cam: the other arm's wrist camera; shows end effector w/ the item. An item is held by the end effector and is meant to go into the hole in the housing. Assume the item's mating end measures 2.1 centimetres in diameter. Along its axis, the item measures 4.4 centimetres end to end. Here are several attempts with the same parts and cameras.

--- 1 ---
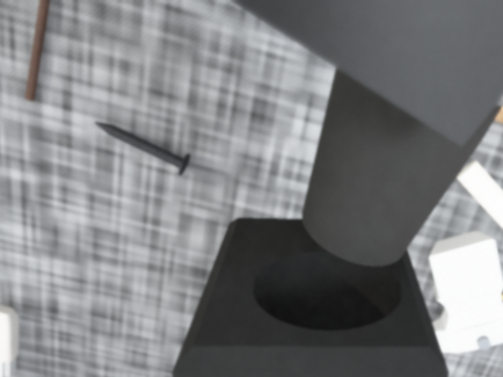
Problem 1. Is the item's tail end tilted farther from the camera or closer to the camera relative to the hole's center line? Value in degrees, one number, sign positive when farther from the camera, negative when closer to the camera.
-10
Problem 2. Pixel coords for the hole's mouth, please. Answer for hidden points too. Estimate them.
[328, 285]
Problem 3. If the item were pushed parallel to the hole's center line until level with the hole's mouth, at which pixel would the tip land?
[352, 258]

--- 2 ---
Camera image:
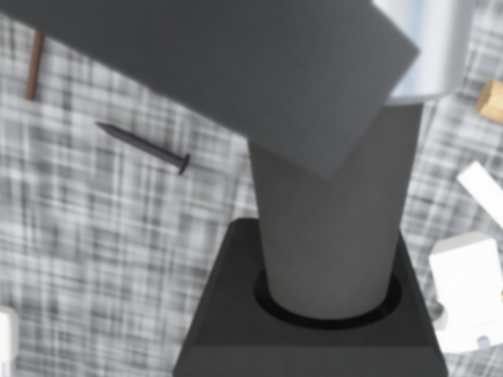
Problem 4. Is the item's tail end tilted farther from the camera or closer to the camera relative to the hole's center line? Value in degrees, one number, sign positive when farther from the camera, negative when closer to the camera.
0
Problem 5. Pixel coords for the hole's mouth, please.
[328, 285]
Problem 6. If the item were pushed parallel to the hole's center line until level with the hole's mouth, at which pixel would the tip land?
[328, 285]

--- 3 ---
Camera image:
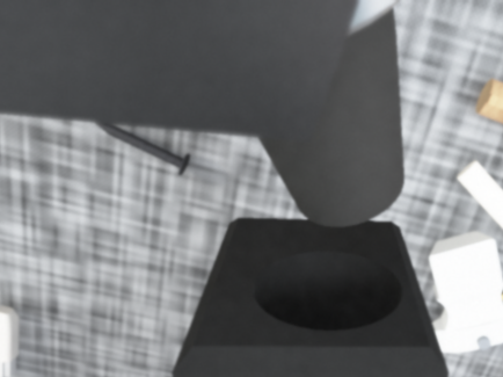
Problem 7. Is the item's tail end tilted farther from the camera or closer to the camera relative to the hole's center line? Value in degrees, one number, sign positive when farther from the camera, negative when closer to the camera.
-22
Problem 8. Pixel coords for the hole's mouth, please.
[328, 285]
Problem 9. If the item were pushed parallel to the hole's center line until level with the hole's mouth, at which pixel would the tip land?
[345, 252]

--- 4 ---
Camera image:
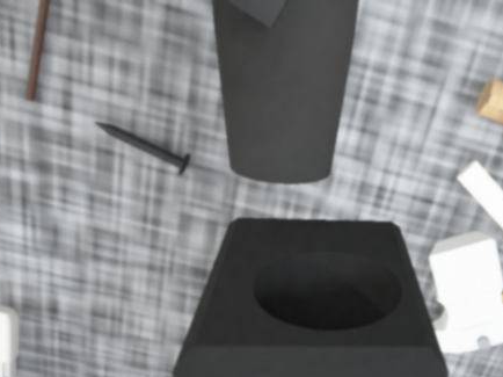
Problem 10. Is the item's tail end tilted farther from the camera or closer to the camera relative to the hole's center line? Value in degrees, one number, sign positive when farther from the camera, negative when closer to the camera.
1
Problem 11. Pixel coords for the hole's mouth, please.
[328, 285]
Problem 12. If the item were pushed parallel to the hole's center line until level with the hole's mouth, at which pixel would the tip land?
[282, 224]

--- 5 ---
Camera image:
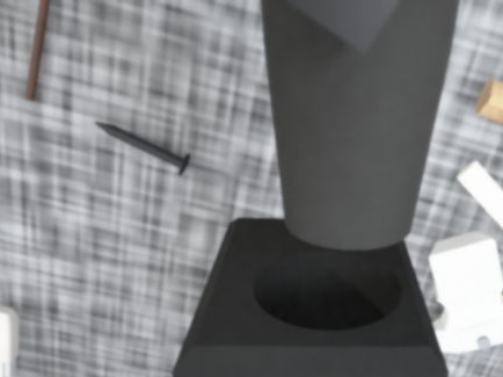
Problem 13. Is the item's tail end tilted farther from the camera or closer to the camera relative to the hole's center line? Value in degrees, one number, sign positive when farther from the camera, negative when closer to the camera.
0
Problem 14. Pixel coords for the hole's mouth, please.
[328, 285]
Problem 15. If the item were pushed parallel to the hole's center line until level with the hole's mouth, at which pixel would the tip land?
[345, 286]

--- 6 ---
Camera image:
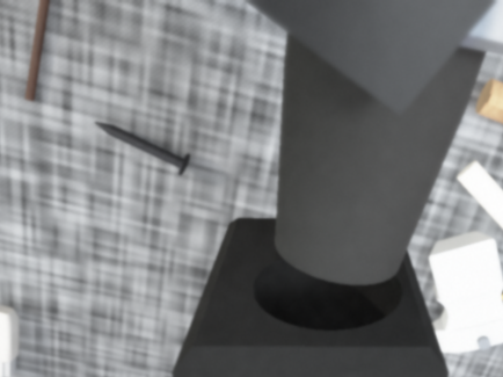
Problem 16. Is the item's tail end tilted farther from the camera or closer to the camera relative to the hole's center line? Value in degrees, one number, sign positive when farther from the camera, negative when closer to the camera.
0
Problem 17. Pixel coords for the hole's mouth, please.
[328, 285]
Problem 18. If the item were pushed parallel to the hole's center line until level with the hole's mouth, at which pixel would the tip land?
[336, 293]

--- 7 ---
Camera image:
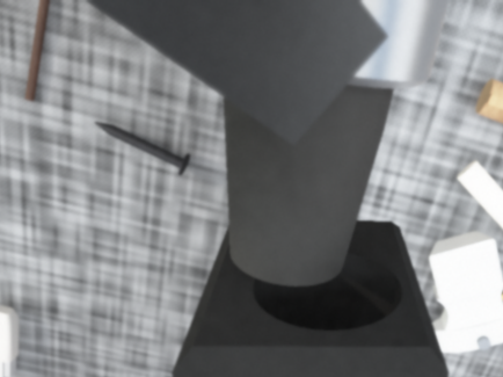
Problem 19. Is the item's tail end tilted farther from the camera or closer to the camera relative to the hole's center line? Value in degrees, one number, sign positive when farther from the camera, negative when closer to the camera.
-1
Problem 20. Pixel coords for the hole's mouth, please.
[328, 285]
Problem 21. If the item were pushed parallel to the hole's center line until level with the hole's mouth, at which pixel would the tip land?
[287, 266]
